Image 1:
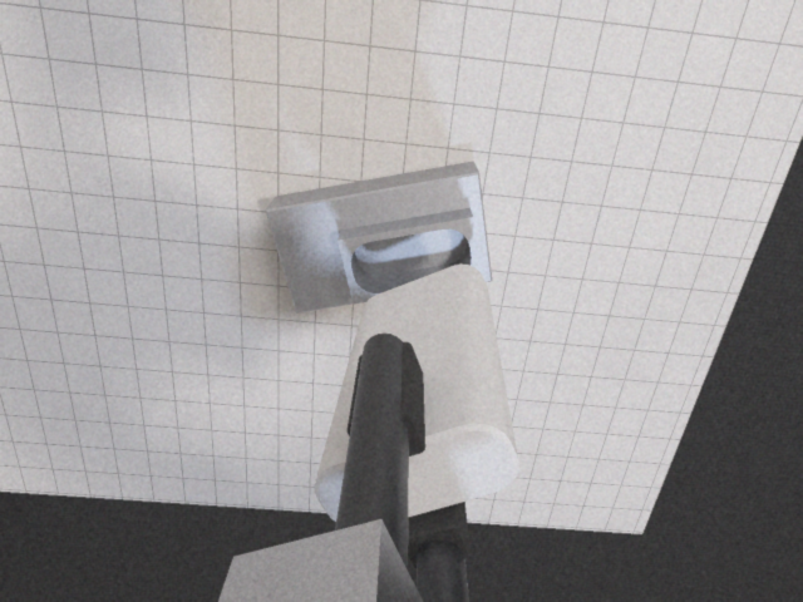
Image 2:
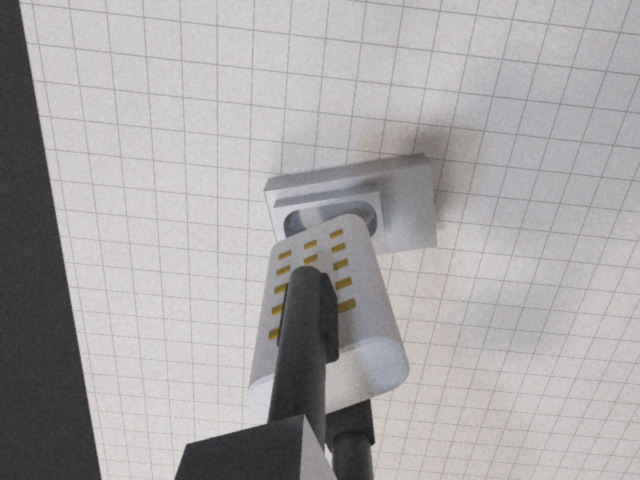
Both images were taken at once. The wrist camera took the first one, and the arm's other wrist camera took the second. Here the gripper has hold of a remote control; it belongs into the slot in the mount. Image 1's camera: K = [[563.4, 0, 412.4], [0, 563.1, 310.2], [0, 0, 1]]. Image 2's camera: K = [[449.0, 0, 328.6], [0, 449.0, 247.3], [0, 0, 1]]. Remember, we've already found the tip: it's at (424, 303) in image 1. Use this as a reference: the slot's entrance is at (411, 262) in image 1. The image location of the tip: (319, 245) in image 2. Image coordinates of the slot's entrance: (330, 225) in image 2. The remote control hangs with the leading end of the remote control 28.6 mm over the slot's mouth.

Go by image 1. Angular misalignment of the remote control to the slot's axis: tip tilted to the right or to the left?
Right

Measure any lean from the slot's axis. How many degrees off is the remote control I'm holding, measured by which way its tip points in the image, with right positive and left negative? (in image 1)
3.4°

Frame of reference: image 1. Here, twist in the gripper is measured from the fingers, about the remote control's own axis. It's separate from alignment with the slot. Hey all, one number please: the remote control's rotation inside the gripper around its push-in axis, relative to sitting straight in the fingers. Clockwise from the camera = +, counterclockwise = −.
-4.5°

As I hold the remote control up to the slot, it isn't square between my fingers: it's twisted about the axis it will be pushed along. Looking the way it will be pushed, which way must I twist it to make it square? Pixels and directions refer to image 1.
Clockwise

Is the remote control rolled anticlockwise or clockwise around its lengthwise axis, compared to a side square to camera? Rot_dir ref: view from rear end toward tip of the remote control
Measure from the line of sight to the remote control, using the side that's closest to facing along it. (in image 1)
Anticlockwise

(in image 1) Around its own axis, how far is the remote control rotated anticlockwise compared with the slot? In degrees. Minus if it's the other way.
+13.6

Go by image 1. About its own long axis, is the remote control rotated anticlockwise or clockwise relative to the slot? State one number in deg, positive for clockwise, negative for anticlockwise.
-13.6

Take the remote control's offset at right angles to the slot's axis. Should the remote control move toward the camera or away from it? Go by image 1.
toward

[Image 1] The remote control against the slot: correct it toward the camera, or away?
toward the camera
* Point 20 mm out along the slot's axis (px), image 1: (411, 283)
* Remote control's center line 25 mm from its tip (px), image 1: (422, 340)
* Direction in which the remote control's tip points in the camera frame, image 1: [0.04, -0.45, 0.89]
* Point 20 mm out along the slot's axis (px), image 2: (329, 243)
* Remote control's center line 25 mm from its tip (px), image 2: (321, 275)
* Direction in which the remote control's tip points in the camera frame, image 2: [-0.04, -0.44, 0.90]
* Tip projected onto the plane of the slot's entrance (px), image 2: (321, 219)
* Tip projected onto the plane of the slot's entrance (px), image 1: (422, 269)

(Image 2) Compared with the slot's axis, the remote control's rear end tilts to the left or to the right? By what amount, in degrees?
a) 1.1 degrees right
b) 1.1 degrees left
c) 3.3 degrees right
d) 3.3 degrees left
c

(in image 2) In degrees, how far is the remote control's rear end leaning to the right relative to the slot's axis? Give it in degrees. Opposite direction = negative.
+3.3
